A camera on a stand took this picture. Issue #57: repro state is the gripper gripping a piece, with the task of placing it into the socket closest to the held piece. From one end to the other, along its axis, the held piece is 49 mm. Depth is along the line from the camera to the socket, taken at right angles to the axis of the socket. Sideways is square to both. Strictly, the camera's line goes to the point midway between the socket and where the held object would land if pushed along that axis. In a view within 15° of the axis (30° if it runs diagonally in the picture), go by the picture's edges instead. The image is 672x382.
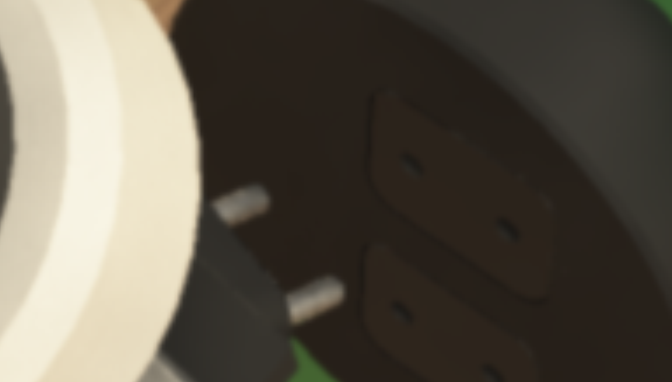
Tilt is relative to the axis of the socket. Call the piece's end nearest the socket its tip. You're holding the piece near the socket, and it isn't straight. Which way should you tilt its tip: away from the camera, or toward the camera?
toward

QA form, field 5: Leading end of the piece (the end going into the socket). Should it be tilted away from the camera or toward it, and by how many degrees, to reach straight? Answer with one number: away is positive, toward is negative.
-12°

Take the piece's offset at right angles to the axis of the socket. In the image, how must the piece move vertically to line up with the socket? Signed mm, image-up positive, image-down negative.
-12.0 mm

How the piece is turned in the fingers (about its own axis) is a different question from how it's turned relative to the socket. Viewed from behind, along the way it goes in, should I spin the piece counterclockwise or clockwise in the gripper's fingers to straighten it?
counterclockwise

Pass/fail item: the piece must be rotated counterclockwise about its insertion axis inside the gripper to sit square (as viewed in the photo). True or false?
True

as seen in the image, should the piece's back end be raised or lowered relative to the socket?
it should be lowered.

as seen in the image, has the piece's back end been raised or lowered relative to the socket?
it's been raised.

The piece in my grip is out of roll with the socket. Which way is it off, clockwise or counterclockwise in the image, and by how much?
Clockwise, by 12°.

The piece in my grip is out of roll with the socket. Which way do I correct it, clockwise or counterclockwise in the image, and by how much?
Counterclockwise, by 12°.

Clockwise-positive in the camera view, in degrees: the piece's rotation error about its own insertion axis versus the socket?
12°

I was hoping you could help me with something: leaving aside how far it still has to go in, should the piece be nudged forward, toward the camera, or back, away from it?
forward
